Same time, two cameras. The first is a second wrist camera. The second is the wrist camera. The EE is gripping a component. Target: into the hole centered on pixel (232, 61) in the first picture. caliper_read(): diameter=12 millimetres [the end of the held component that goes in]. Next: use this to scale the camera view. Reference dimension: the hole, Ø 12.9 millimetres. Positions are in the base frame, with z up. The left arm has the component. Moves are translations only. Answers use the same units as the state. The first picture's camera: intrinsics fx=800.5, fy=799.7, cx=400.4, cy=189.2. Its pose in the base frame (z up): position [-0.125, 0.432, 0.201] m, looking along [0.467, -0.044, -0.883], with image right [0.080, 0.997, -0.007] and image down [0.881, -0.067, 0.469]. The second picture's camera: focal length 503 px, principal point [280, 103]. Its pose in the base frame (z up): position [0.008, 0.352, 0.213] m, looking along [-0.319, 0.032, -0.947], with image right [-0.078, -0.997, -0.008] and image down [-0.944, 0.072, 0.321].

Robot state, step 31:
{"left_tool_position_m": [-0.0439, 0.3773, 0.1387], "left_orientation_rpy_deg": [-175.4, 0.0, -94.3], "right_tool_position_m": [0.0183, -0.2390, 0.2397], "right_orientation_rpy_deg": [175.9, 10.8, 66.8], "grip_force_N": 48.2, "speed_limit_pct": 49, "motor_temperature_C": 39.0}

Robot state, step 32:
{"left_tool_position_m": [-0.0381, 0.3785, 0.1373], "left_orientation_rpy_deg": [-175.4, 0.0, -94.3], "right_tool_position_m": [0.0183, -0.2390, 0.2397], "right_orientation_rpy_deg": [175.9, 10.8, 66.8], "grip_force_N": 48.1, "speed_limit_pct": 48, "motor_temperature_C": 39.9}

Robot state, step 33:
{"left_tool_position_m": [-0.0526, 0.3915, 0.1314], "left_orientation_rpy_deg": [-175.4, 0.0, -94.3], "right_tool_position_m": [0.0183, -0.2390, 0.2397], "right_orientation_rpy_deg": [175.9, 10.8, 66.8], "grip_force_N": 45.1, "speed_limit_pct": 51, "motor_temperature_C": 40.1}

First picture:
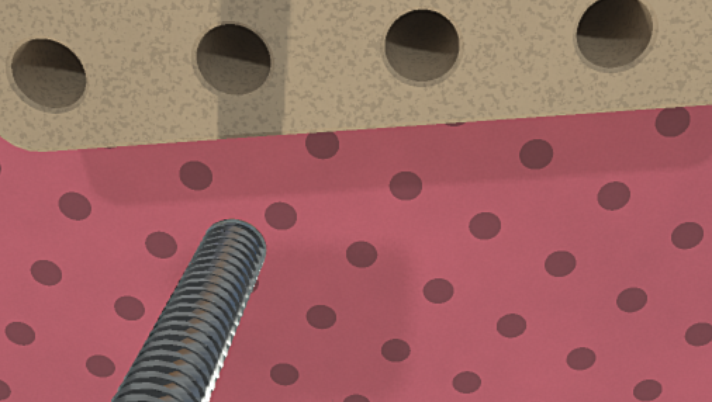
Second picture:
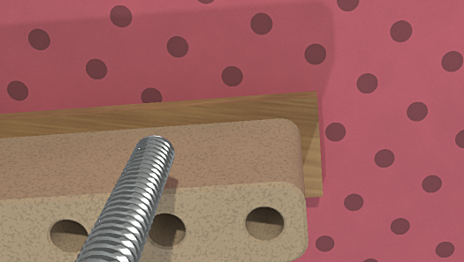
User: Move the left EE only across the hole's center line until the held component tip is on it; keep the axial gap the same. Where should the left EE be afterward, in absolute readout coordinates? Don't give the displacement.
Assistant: [-0.0849, 0.3951, 0.1314]
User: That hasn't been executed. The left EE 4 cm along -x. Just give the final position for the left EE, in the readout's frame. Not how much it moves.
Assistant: [-0.0926, 0.3915, 0.1314]
